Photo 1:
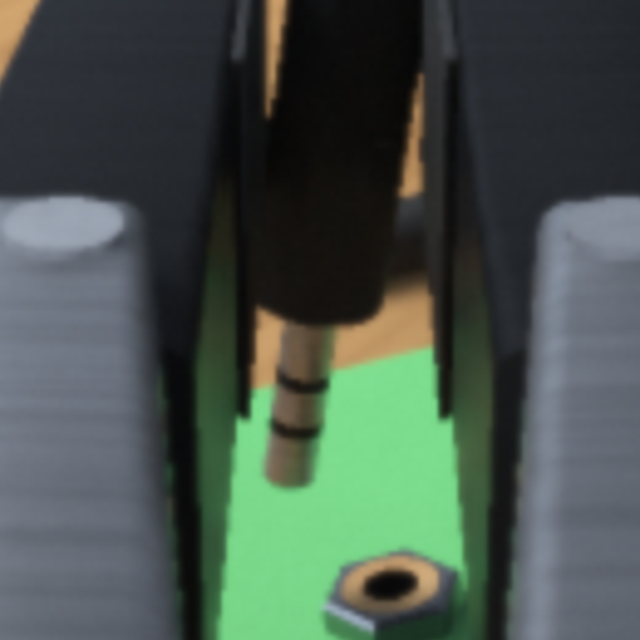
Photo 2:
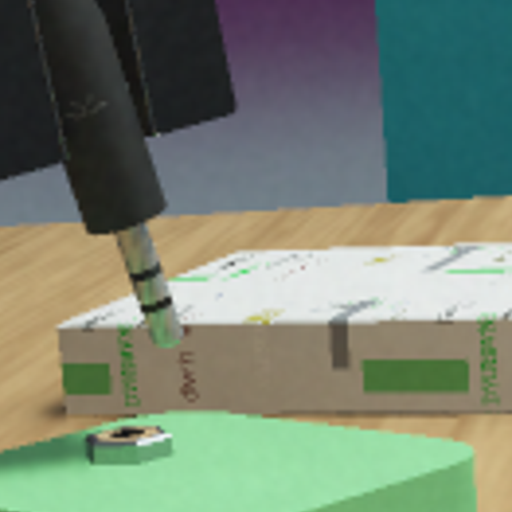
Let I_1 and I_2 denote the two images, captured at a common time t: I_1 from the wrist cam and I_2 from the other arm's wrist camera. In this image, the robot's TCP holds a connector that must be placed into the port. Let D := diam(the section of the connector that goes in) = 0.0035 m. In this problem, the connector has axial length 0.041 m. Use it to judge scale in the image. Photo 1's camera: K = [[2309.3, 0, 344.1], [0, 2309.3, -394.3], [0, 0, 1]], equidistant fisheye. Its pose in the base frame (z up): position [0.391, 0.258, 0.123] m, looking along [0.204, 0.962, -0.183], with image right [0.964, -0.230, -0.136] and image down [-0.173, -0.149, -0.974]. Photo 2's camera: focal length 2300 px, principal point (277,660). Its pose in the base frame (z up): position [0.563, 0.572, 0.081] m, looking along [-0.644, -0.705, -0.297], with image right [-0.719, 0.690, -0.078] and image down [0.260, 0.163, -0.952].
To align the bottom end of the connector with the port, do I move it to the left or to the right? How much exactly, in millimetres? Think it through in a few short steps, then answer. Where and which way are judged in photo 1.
Leading end at (287,480), port at (390,585)
Gap along the axis ≈ 8.8 mm
Pushed straight in, it lands at (307,587)
Its miss has a component of 82.7 px to the left
Scale that way ≈ 14.96 px/mm
Offset = 82.7 / 14.96 = 5.5 mm
=> 5.5 mm right
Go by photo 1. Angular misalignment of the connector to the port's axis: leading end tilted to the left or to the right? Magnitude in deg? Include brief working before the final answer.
Leading end at (287,480)
30 mm back along its center line: (348,64)
If it were straight, that would be at (216,67)
The difference has a component of 131.3 px to the right
At about 16.45 px/mm, that's 131.3 / 16.45 = 8.0 mm
Its upper end leans asin(8.0 / 30) = 15° that way, so its leading end points to the left
=> 15 degrees left
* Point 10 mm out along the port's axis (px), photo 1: (370,462)
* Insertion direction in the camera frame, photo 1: [0.14, 0.97, 0.18]
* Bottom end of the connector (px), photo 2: (169,343)
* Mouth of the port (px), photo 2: (127,434)
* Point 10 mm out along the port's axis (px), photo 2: (117,339)
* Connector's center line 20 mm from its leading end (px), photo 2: (107,162)
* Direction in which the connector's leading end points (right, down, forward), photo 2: [0.30, 0.86, 0.42]
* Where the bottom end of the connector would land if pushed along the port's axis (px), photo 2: (177,426)
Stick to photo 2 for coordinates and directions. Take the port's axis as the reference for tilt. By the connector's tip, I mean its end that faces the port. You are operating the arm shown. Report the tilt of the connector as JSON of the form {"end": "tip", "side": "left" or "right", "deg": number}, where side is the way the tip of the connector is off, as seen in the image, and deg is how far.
{"end": "tip", "side": "right", "deg": 13}
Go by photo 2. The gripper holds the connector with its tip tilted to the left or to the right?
The tip is tilted to the right.
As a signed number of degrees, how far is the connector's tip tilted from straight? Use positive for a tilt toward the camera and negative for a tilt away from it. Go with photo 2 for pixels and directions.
-8°
